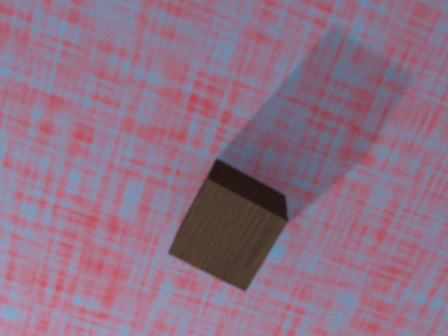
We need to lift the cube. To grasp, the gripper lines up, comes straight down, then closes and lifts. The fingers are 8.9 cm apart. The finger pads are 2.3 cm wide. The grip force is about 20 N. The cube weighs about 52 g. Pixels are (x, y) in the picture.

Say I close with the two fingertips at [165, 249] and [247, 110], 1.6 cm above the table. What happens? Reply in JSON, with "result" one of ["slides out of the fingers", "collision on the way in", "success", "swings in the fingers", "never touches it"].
{"result": "success"}
